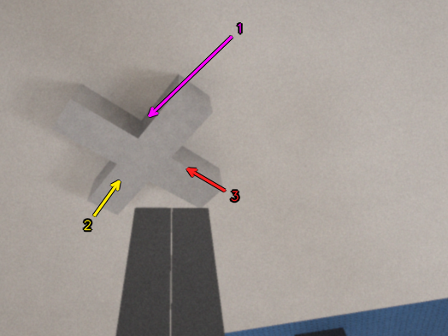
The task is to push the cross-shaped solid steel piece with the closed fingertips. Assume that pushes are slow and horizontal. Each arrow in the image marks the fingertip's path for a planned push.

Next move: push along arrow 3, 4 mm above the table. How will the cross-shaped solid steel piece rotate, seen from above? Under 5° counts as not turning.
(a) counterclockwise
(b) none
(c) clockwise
b

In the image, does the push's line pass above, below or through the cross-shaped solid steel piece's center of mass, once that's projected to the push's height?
Through it

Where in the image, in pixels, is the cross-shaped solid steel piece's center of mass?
[145, 150]

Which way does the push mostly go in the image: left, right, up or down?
left

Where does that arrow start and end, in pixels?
From [224, 190] to [188, 169]
